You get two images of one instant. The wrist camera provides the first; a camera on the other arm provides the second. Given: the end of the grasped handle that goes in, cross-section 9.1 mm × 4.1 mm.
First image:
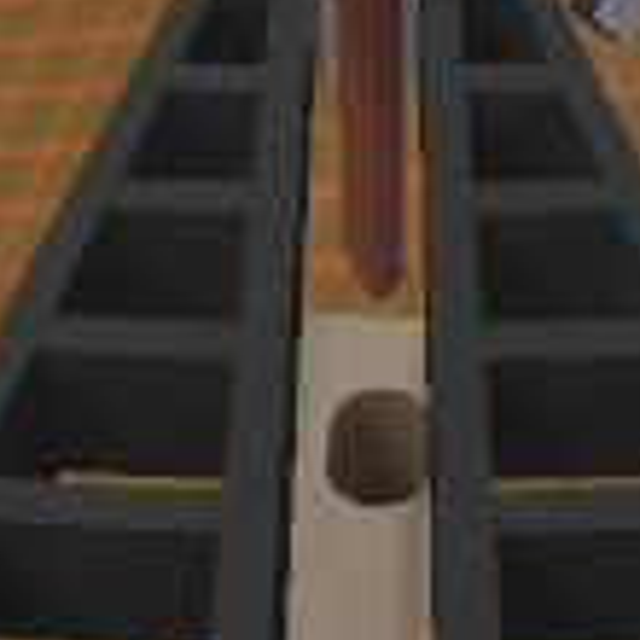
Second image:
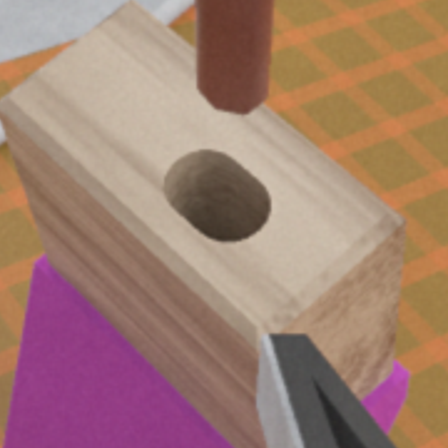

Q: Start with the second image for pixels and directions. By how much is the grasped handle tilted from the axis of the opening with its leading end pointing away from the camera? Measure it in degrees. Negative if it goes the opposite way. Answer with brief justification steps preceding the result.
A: Leading end at x=232, y=104
20 mm back along its center line: x=234, y=13
If it were straight, that would be at x=222, y=6
The difference has a component of 7.8 px towards the camera
At about 6.87 px/mm, that's 7.8 / 6.87 = 1.1 mm
Its back end leans asin(1.1 / 20) = 3° that way, so its leading end points away from the camera
So: +3
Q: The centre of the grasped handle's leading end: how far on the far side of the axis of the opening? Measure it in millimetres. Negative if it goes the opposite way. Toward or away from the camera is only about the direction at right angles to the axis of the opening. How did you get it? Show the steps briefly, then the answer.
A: The second image: leading end at x=232, y=104, opening at x=216, y=195
The first image: leading end at x=373, y=284, opening at x=379, y=446
Let g be the gap along the axis, d the offset away from the second image's camera, and s the offset to the right in the second image
s ≈ 3.3 mm
In the second image it looks 11.1 mm out along the axis: 0.51 g + 0.86 d - 0.01 s = 11.1
In the first image it looks 17.6 mm out along the axis: 0.54 g - 0.62 d + 0.57 s = 17.6
Solving: g = 26.2 mm, d = -2.6 mm
So: -2.6
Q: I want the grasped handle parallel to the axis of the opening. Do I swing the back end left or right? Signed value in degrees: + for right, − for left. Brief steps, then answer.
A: Leading end at x=232, y=104
20 mm back along its center line: x=234, y=13
If it were straight, that would be at x=222, y=6
The difference has a component of 10.6 px right
At about 8.81 px/mm, that's 10.6 / 8.81 = 1.2 mm
Its back end leans asin(1.2 / 20) = 3° that way, so its leading end points left
So: -3
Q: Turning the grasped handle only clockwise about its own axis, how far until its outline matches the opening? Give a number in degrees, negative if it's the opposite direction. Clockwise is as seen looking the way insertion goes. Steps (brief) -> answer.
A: Across its leading end, its midline runs from x=211, y=100 to x=253, y=108
Matched to the opening, that would run from x=217, y=91 to x=247, y=118
So it's rolled about 34° counterclockwise
So: +34
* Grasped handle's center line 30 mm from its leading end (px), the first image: x=370, y=72
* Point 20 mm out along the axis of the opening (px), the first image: x=379, y=349
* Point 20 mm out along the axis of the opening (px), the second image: x=207, y=117
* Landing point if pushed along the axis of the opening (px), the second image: x=242, y=208
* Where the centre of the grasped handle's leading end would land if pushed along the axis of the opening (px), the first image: x=374, y=417
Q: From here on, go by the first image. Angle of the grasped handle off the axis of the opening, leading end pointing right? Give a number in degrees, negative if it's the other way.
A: 0
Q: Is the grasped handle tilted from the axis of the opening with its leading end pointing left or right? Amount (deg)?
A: 0°
